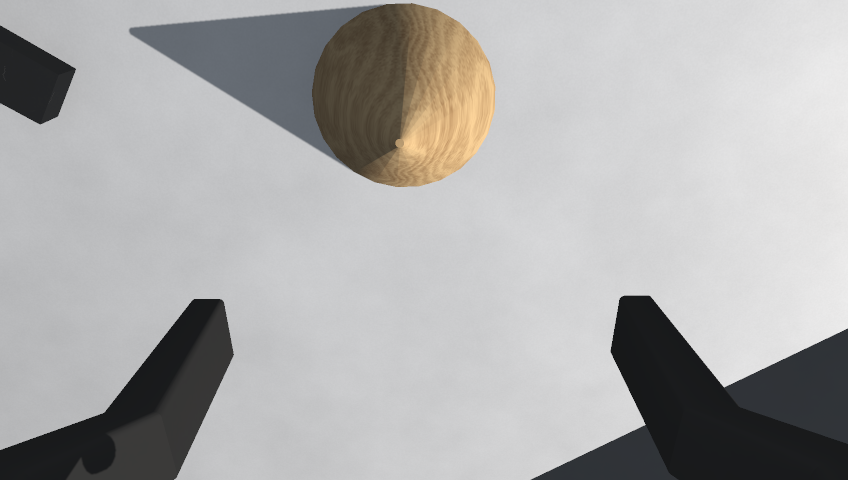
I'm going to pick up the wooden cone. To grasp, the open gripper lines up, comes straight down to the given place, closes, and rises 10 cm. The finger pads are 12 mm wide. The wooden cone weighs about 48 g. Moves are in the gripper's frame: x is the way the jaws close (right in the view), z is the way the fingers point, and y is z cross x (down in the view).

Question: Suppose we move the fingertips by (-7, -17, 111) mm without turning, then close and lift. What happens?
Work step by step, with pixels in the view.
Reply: Open fingertips: (298, 87) and (495, 85)
Their height above the table: 40 mm
Way in: clear.
The fingers overlap it by 5 mm from their tips.
They meet a corner or a slope.
That's too steep for friction to hold.
Answer: It slips out as the fingers close.

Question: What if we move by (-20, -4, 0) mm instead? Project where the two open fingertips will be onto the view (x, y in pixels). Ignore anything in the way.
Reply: (101, 309) and (495, 306)

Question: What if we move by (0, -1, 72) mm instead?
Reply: (305, 174) and (536, 173)
